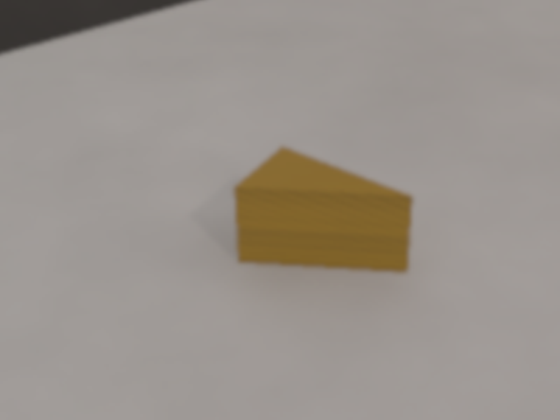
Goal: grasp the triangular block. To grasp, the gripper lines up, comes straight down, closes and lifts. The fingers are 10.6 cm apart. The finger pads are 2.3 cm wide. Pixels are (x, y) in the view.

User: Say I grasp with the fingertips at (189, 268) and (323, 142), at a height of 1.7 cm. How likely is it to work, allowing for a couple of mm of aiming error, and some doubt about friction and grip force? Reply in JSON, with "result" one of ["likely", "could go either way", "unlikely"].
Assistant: {"result": "likely"}
